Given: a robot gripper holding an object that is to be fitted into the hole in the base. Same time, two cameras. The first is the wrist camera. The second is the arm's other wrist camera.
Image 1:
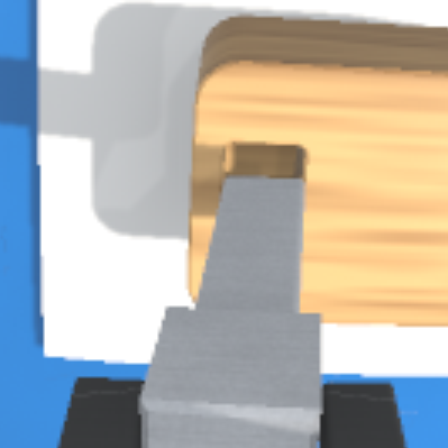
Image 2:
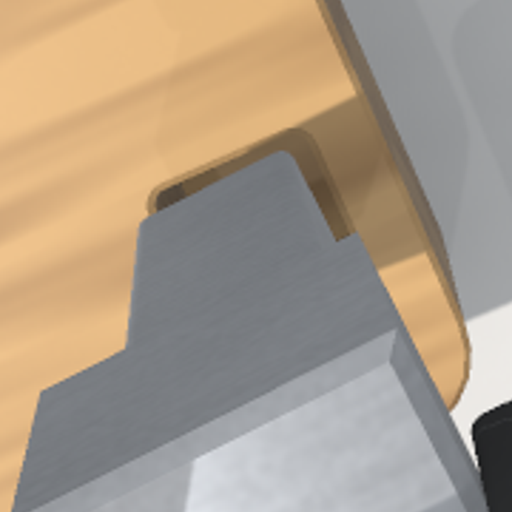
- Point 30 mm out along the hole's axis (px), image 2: (249, 334)
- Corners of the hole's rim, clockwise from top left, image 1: (225, 143), (305, 147), (298, 218), (221, 214)

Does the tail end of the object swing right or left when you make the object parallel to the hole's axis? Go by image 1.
Right

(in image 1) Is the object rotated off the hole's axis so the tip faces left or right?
Right
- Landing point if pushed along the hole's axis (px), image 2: (254, 227)

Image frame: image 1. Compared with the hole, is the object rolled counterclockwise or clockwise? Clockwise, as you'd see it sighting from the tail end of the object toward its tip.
Counterclockwise
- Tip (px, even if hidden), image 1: (264, 212)
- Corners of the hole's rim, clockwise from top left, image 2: (148, 197), (302, 129), (370, 279), (220, 344)

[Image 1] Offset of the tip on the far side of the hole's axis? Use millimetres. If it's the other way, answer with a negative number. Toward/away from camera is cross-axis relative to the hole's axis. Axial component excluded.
1.2

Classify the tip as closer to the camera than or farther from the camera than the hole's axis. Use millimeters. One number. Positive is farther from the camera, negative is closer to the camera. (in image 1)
1.2
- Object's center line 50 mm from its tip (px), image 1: (244, 363)
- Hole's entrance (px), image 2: (260, 239)
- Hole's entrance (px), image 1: (262, 181)
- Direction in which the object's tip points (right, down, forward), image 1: [0.09, -0.27, 0.96]
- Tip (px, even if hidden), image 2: (249, 259)
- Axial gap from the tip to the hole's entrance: 11.3 mm

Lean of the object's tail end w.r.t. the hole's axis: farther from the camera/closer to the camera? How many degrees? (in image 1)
Closer, 1°
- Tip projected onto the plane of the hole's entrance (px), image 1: (263, 187)
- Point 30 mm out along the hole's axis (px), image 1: (266, 254)
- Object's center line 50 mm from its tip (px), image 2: (277, 446)
